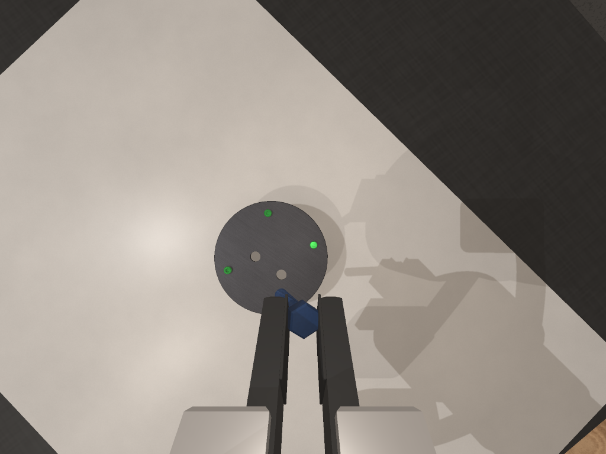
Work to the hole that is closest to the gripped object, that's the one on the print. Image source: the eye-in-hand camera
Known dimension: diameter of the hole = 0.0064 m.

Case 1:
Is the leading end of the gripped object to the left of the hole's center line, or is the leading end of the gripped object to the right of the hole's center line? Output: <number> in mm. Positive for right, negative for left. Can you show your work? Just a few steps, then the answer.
Tip at (280, 294), hole at (281, 274)
Gap along the axis ≈ 34.4 mm
Pushed straight in, it lands at (286, 279)
Its miss has a component of 5.3 px right
Scale that way ≈ 1.62 px/mm
Offset = 5.3 / 1.62 = 3.3 mm
=> 3.3
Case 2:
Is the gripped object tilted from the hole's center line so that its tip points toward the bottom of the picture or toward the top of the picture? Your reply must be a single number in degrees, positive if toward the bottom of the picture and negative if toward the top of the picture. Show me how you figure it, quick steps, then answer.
Tip at (280, 294)
30 mm back along its center line: (299, 315)
If it were straight, that would be at (271, 320)
The difference has a component of 3.8 px toward the top of the picture
At about 3.1 px/mm, that's 3.8 / 3.1 = 1.2 mm
Its rear end leans asin(1.2 / 30) = 2° that way, so its tip points toward the bottom of the picture
=> 2
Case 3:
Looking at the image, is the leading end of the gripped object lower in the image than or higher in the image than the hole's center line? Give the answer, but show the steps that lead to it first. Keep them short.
Tip at (280, 294), hole at (281, 274)
Gap along the axis ≈ 34.4 mm
Pushed straight in, it lands at (286, 279)
Its miss has a component of 4.3 px toward the bottom of the picture
Scale that way ≈ 1.63 px/mm
Offset = 4.3 / 1.63 = 2.6 mm
=> lower
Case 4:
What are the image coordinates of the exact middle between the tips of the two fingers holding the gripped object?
(302, 311)
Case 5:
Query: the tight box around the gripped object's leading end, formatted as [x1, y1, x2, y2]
[274, 288, 287, 301]
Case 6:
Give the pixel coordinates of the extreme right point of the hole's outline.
(286, 274)
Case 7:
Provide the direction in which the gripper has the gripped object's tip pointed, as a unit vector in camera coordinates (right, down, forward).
[-0.30, 0.07, 0.95]
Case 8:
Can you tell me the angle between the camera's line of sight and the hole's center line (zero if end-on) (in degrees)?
12
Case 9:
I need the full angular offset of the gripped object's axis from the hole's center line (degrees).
18
